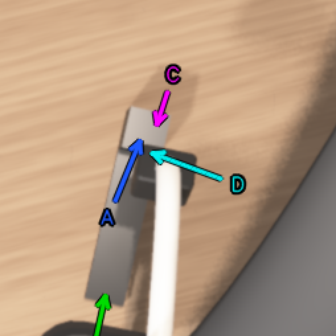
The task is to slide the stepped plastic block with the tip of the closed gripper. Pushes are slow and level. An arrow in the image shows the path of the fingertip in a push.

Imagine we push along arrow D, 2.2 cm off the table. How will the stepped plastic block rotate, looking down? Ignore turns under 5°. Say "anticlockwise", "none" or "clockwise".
anticlockwise
